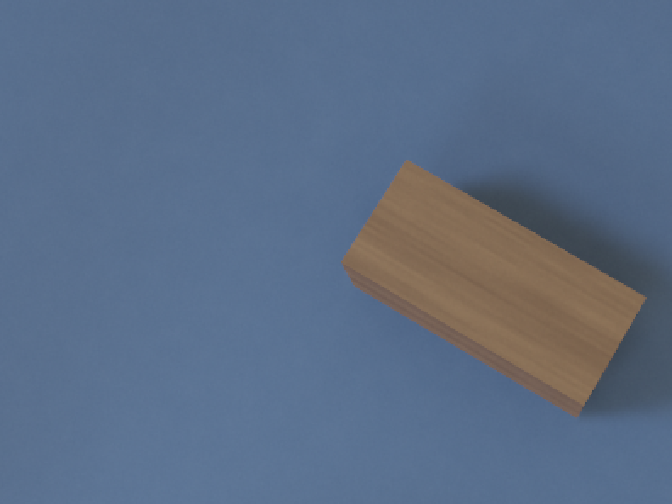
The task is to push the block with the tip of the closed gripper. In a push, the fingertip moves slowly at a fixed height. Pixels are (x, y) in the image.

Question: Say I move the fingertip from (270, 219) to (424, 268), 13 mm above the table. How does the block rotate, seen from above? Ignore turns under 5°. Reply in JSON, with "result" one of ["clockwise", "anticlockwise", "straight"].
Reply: {"result": "straight"}
